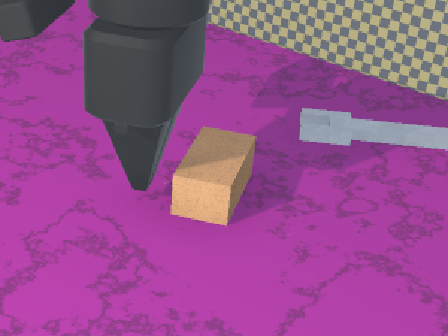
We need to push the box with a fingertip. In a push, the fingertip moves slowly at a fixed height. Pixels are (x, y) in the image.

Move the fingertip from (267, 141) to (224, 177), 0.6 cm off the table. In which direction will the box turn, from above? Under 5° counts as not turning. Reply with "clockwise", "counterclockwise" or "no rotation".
no rotation
